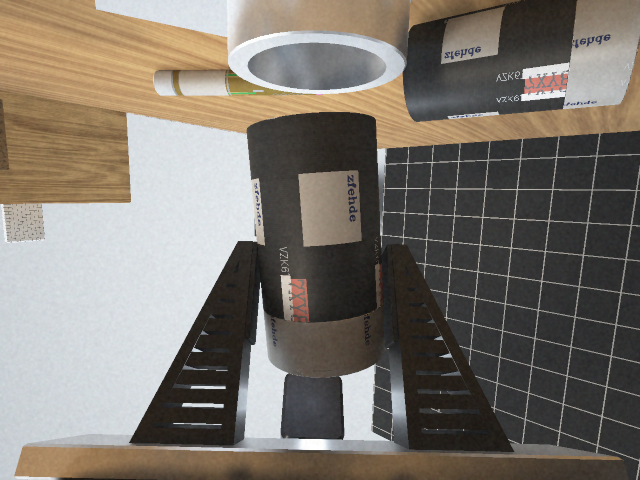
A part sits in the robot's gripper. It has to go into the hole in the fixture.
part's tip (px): [310, 125]
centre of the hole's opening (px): [316, 70]
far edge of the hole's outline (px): [315, 89]
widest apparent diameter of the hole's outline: 138 px
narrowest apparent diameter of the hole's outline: 47 px
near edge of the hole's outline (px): [317, 42]
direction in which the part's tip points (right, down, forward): [-0.07, -0.99, -0.15]
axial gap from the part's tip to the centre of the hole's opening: 0.0131 m
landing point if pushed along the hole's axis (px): [311, 71]
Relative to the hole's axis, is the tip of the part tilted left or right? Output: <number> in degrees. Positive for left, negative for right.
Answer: 5.2
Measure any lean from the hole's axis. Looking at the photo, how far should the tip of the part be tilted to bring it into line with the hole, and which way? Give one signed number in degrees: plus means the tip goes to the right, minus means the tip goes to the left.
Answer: 5.2°
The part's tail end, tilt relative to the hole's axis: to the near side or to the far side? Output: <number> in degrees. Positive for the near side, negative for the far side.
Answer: -0.2
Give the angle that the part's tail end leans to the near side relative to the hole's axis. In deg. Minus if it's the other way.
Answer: -0.2
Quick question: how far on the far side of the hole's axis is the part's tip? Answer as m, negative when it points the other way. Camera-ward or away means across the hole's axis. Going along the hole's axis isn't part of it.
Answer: 0.0009
